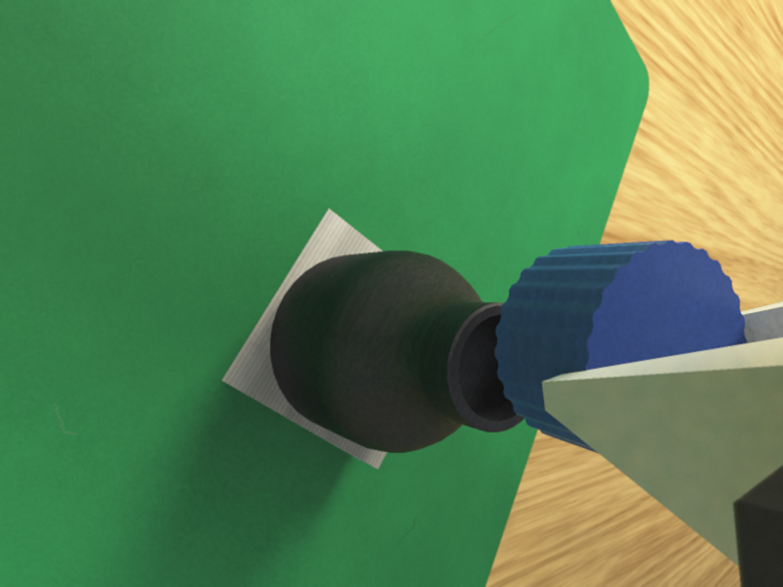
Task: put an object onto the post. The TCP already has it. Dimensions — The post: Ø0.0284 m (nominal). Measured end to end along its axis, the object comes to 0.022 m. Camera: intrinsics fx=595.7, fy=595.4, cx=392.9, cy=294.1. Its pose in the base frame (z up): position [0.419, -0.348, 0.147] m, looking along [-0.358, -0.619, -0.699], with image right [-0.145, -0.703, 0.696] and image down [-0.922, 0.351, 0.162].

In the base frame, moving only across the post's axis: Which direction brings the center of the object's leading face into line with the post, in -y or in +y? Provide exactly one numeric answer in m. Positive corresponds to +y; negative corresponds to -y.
0.0015
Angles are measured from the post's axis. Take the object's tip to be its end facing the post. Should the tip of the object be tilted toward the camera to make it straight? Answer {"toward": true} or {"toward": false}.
{"toward": true}
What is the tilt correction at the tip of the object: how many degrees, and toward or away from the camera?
5° toward the camera
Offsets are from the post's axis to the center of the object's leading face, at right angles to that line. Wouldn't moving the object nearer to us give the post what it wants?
No
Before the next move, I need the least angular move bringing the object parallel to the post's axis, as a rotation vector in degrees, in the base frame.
[5, -1, -1]
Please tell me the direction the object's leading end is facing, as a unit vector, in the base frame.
[-0.23, -0.25, -0.94]
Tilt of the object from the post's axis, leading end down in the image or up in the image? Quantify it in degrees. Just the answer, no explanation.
2 degrees up
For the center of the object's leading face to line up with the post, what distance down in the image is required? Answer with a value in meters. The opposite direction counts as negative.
0.0071
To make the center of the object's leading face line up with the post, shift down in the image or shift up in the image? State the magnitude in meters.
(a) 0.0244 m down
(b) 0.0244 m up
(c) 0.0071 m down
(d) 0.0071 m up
c
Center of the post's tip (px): (501, 367)
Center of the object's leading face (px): (573, 342)
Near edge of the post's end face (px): (451, 361)
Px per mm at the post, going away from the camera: 3.5
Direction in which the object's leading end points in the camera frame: [-0.44, -0.03, 0.90]
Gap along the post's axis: 0.0211 m
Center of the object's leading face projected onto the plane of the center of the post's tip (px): (497, 334)
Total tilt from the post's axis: 5 degrees
